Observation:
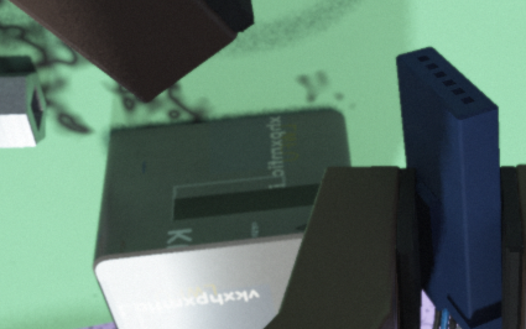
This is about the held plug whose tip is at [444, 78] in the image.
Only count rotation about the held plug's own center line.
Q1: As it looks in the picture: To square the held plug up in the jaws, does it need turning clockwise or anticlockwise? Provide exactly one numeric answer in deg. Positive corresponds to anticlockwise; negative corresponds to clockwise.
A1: -26
